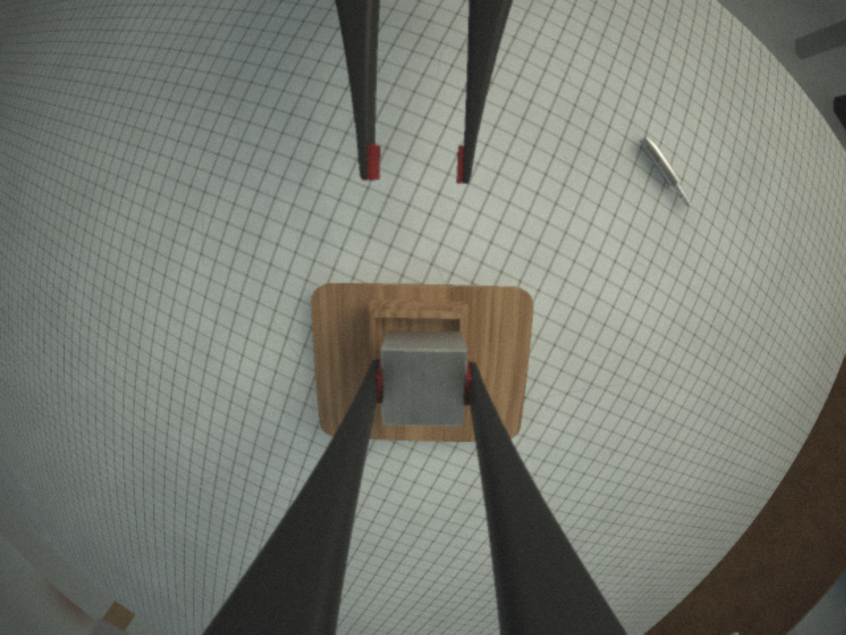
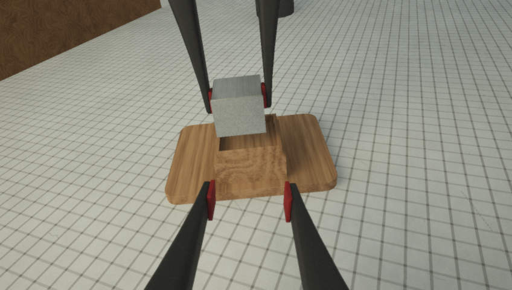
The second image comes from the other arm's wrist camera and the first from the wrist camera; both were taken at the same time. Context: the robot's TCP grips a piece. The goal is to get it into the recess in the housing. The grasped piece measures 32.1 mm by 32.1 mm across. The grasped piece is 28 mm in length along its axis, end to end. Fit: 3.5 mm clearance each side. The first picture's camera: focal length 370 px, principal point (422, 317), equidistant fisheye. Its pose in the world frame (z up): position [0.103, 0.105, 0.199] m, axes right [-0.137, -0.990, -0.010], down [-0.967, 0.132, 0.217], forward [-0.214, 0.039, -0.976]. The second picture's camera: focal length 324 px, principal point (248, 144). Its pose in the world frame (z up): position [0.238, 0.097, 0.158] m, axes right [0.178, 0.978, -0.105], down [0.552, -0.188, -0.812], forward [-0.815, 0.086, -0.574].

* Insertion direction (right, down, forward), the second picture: [0.11, 0.81, 0.57]
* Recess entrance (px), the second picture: (247, 132)
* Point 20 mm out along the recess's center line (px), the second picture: (244, 107)
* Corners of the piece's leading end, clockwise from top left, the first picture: (389, 331), (459, 332), (456, 396), (390, 395)
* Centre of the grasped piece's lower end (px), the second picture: (241, 122)
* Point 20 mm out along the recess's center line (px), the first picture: (415, 374)
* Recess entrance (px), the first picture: (416, 358)
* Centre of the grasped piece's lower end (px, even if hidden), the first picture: (424, 365)
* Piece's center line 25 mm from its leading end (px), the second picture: (237, 90)
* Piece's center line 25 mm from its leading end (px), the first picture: (423, 387)
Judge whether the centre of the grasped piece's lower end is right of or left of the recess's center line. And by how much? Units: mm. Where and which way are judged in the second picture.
Left, 3.4 mm
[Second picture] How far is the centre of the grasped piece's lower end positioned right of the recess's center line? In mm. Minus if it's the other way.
-3.4
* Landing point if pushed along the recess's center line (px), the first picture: (424, 359)
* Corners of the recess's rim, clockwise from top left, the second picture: (221, 120), (273, 115), (278, 145), (218, 151)
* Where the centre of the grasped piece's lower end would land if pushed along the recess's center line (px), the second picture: (242, 132)
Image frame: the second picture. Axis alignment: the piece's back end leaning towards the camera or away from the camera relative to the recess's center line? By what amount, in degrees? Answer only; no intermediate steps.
0°
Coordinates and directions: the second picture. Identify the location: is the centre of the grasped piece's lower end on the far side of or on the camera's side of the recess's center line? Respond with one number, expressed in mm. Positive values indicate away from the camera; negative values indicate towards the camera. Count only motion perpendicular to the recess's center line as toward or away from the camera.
0.6
